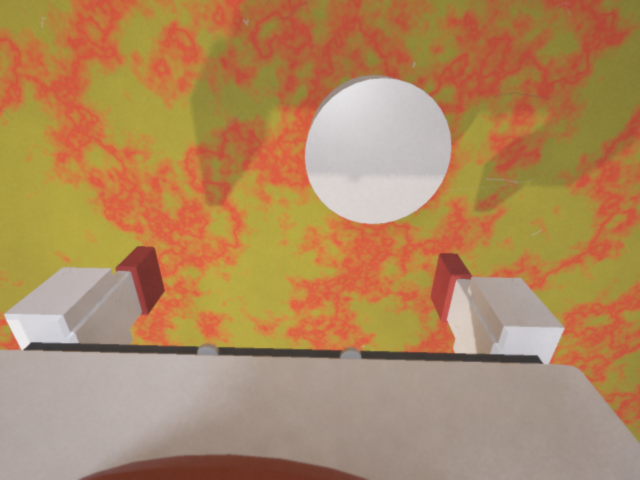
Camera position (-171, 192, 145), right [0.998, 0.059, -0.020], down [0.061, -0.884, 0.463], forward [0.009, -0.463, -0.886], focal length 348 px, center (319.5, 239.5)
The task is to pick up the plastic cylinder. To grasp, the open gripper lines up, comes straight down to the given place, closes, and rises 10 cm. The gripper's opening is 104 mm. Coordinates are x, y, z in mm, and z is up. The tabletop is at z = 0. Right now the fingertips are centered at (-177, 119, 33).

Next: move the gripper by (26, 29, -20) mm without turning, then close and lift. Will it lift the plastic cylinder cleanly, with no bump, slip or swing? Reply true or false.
true
